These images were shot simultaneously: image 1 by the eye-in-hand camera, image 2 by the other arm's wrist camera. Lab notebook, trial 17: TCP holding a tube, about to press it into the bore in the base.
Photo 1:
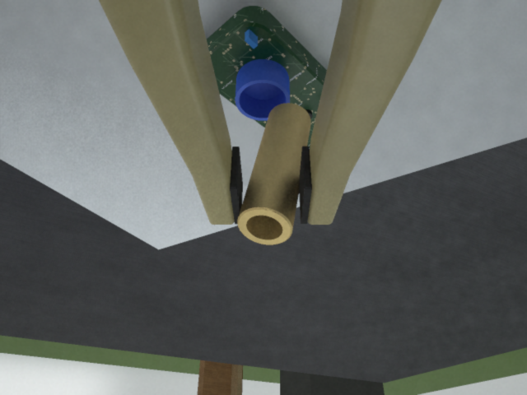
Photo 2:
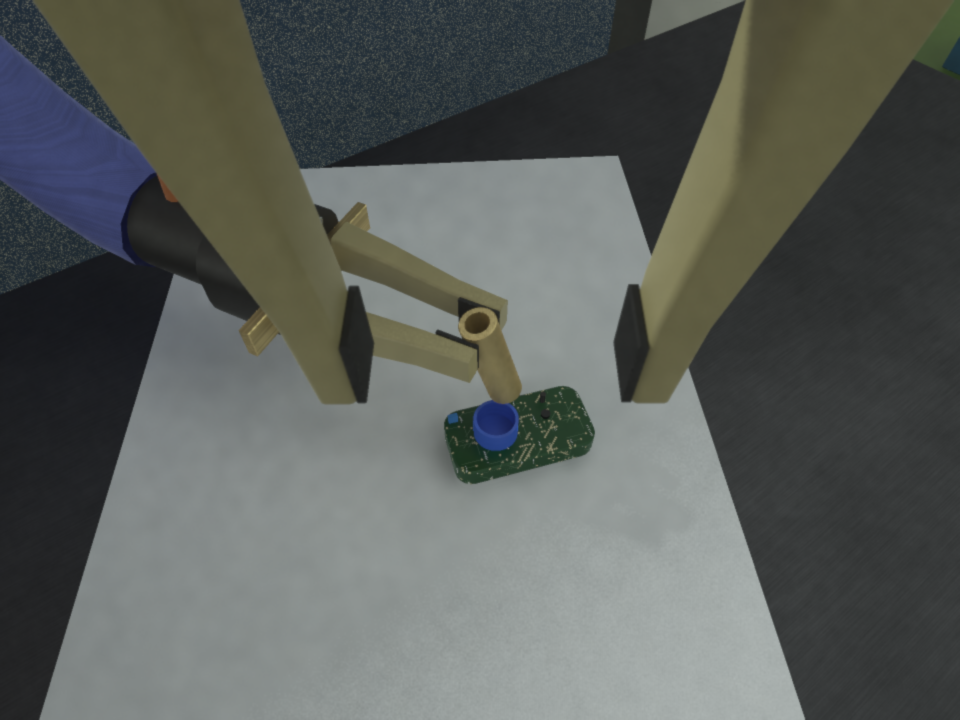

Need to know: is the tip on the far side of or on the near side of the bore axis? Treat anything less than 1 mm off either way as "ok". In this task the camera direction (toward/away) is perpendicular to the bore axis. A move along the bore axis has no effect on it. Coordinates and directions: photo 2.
Far side
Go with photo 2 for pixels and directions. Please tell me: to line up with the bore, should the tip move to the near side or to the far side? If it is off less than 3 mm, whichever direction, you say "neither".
Near side
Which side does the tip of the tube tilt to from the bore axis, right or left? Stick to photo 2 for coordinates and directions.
Right
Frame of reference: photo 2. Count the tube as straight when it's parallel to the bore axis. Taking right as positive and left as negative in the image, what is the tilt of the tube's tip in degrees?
14°
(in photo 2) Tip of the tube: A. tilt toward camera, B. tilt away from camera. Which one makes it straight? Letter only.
A
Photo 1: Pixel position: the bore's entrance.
[262, 101]
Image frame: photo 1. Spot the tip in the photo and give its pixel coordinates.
[289, 121]
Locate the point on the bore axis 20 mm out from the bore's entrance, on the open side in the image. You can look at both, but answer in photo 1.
[262, 136]
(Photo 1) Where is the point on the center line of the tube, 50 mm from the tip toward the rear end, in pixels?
[268, 208]
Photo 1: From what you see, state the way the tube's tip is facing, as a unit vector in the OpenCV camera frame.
[0.18, -0.70, 0.69]
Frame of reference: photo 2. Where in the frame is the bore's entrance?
[496, 418]
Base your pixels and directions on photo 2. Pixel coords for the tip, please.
[505, 388]
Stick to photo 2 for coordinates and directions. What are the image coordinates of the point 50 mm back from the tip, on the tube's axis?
[481, 333]
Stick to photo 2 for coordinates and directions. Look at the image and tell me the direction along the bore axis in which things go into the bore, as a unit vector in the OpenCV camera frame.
[0.00, 0.60, 0.80]
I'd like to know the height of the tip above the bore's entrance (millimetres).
12.5 mm
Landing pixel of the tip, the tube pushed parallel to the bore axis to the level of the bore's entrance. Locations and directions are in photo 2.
[504, 402]
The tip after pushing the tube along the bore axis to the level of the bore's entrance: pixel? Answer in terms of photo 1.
[288, 100]
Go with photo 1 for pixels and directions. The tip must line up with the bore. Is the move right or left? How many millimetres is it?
Left, 11.1 mm
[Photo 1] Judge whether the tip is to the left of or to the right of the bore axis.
Right
